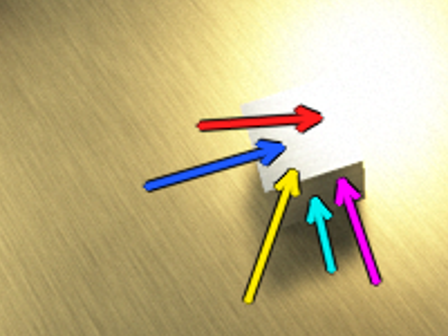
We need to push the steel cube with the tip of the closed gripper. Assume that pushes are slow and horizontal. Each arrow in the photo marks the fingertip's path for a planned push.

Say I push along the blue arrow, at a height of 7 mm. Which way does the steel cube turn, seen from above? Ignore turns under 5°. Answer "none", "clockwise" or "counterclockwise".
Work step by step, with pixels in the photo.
The push goes from [148, 186] to [279, 147].
In the photo, it goes mostly right.
The center of mass is at [304, 153]. Projected to the push's height, it's at [306, 163].
The push's line passes above the center of mass.
Pushing right, above the center of mass, turns it clockwise.
Answer: clockwise
